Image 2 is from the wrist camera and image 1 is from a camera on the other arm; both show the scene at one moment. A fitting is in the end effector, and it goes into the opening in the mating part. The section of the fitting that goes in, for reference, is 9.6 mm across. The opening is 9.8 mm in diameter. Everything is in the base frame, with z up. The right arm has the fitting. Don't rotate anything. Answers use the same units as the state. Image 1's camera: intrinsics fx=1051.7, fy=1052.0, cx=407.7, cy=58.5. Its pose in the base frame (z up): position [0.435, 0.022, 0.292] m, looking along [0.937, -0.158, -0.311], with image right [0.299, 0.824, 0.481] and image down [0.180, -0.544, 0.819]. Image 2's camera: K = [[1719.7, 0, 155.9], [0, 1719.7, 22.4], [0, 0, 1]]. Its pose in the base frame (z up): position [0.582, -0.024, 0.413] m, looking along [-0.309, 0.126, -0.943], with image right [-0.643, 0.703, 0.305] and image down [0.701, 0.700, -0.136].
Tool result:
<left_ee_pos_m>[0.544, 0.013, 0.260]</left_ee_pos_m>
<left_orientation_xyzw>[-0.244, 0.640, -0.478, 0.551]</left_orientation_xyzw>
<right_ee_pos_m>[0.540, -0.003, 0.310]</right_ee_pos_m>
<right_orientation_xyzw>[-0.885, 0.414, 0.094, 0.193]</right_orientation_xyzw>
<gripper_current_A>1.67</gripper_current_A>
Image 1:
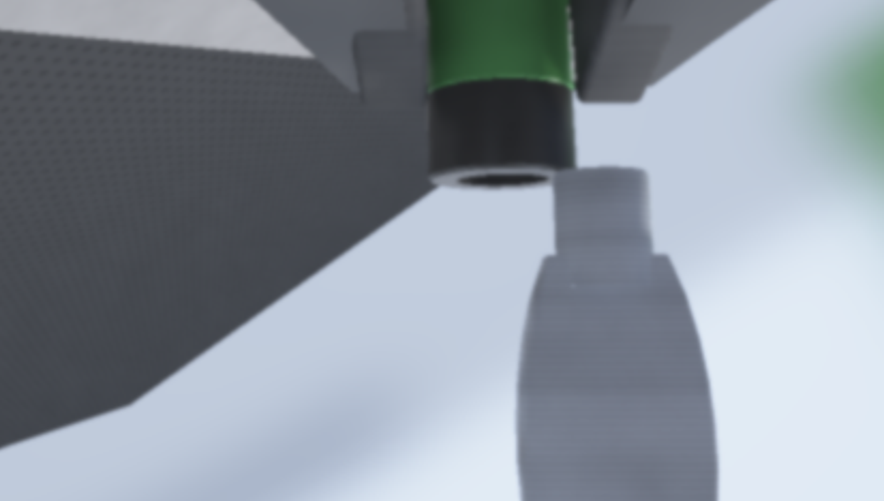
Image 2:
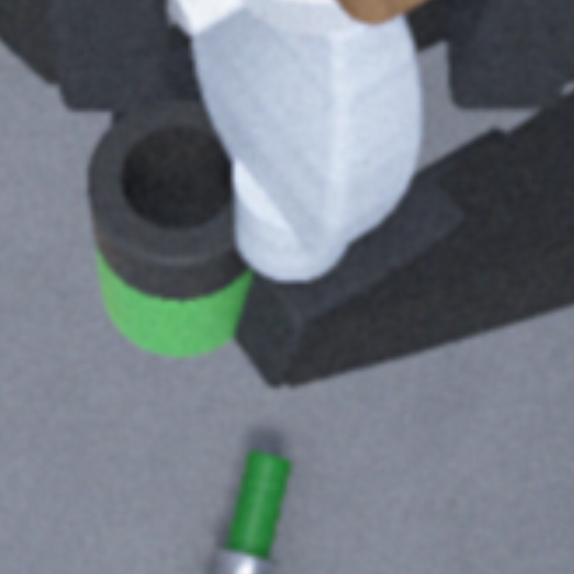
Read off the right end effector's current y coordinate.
-0.003

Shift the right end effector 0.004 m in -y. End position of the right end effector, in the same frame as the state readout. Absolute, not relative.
[0.540, -0.007, 0.310]
